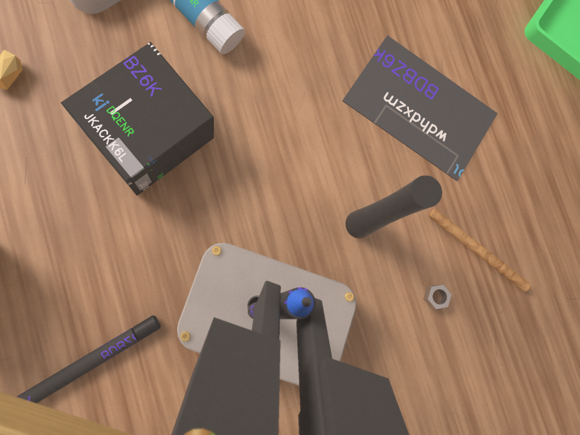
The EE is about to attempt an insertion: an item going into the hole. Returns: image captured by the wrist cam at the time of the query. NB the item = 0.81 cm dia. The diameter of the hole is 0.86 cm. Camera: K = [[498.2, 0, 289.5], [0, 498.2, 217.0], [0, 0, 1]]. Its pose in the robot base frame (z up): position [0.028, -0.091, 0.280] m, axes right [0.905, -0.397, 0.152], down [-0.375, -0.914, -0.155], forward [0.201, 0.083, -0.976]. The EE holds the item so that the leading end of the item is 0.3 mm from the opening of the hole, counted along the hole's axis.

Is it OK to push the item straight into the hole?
Not yet. Tilt the item's tail end 2.6° toward the bottom of the picture, pivoting on its leading end. Move the item 1.0 mm to the right and 2.5 mm toward the top of the picture. Then slide it straight in.
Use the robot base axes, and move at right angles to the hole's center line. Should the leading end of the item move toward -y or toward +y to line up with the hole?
+y
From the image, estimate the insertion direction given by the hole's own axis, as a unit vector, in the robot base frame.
[0.00, 0.00, -1.00]
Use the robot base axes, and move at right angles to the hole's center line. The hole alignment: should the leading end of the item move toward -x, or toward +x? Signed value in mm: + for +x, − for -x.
1.9
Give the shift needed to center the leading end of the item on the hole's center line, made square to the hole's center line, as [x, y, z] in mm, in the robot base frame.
[1.9, 1.9, 0.0]
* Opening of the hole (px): [257, 305]
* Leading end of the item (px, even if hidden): [255, 311]
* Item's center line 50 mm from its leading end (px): [267, 308]
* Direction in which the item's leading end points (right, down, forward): [-0.16, 0.20, 0.97]
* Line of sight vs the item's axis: 5.5°
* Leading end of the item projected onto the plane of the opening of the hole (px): [255, 311]
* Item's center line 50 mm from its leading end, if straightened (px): [266, 314]
